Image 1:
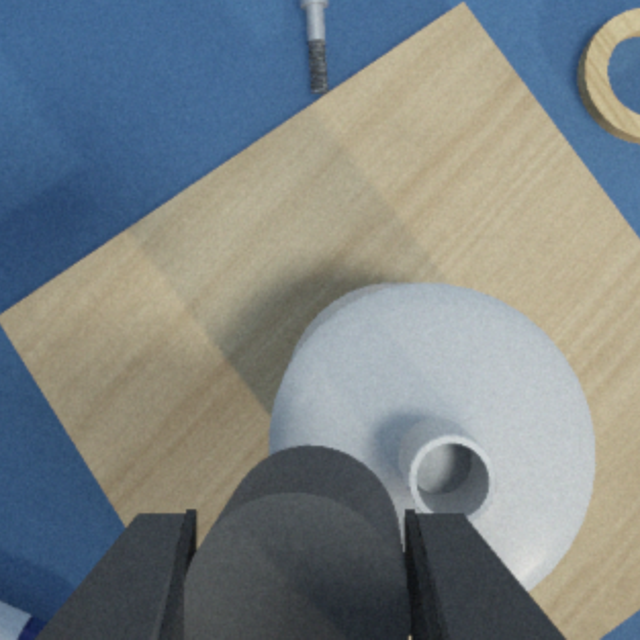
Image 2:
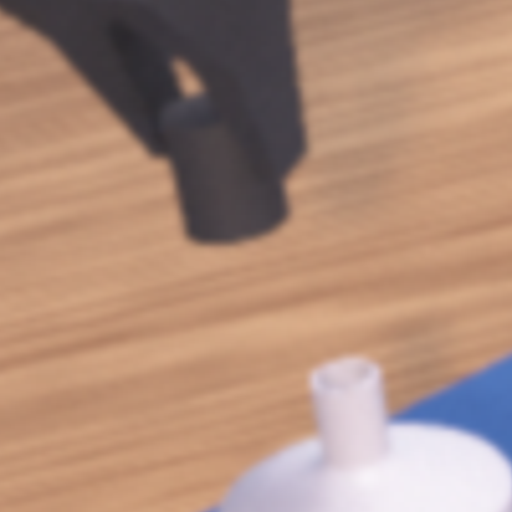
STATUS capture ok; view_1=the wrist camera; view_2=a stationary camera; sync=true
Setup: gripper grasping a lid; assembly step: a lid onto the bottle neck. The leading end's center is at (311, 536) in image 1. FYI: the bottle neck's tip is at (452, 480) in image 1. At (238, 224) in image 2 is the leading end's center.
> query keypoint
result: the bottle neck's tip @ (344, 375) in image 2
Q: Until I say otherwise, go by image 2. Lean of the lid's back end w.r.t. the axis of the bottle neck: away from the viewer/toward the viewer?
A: Away

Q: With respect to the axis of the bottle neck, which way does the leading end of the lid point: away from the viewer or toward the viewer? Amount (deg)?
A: Toward, 2.0 deg

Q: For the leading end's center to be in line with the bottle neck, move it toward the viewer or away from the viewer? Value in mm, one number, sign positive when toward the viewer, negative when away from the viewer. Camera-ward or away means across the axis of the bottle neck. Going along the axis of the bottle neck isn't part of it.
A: 10.6

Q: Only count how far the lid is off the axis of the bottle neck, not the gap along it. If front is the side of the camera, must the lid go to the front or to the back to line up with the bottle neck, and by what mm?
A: To the front, 10.6 mm.

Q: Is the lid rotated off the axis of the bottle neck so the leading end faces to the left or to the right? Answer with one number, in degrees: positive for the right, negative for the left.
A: 2.1

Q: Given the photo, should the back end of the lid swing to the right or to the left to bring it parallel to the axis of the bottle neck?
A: Right
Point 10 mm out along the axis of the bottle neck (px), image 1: (467, 502)
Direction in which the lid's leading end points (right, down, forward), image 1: [0.07, 0.14, 0.99]
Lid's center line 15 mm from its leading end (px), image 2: (218, 130)
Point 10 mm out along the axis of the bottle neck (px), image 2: (334, 313)
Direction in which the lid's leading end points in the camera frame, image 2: [0.18, 0.94, 0.30]
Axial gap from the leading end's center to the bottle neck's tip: 21.8 mm
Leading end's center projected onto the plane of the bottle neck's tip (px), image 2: (261, 358)
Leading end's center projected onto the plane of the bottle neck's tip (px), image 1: (313, 482)
